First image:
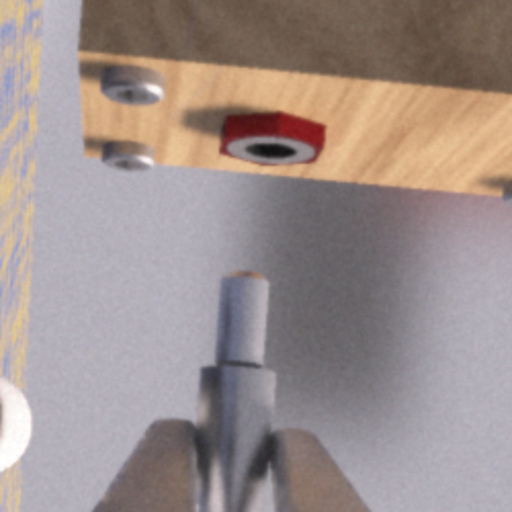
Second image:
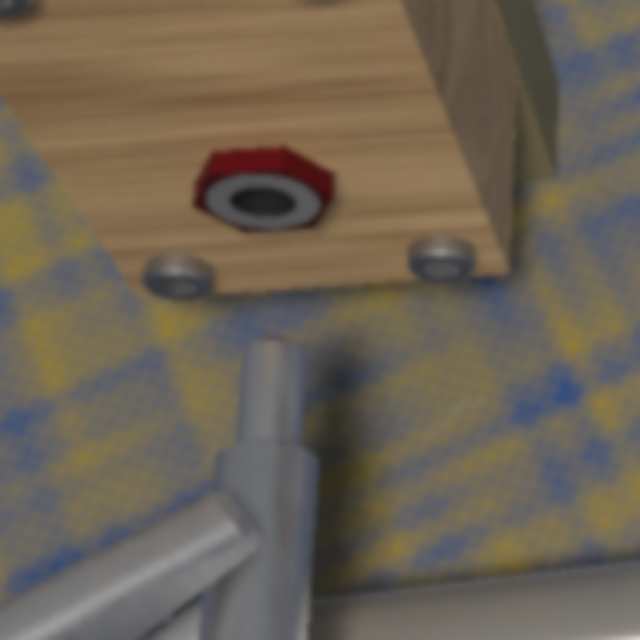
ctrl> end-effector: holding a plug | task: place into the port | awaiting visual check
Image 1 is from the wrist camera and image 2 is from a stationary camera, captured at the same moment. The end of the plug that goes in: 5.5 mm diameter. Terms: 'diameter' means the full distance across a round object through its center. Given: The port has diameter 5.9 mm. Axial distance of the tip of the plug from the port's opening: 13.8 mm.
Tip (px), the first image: (245, 274)
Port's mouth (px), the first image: (270, 150)
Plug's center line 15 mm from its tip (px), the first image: (235, 406)
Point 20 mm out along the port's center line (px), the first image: (257, 328)
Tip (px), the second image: (276, 346)
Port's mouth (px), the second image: (263, 202)
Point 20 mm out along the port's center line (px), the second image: (245, 404)
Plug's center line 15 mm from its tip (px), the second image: (263, 505)
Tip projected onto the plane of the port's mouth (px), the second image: (287, 209)
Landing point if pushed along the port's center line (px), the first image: (254, 153)
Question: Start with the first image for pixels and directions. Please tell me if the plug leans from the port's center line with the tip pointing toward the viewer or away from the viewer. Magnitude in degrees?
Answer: 0°
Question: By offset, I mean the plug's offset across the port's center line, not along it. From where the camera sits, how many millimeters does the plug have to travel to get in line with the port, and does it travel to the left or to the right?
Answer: 1.8 mm, to the right
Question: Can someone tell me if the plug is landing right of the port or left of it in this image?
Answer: It's landing left of it.
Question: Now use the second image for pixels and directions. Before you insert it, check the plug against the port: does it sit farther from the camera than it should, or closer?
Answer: Farther
